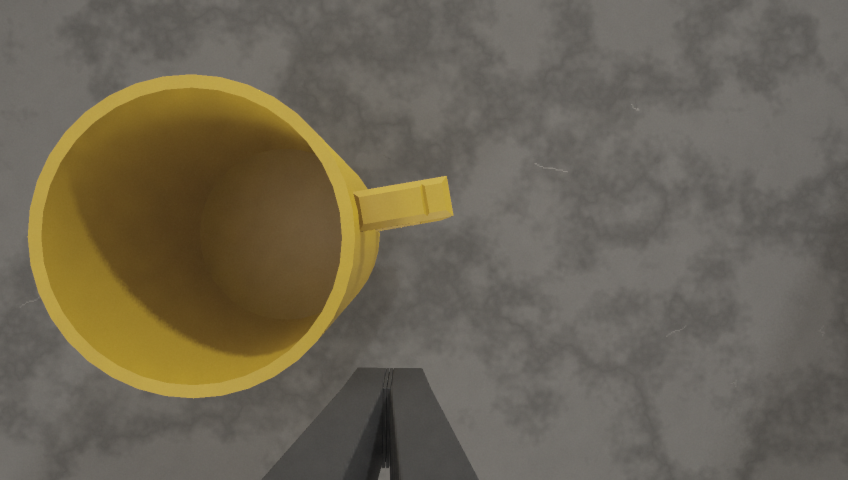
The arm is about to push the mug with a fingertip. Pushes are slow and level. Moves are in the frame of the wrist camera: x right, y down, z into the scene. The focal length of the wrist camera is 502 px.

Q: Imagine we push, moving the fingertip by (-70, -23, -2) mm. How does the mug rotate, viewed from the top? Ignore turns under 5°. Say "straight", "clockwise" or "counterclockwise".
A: clockwise

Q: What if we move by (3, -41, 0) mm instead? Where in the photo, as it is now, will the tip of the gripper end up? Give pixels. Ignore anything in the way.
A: (399, 276)
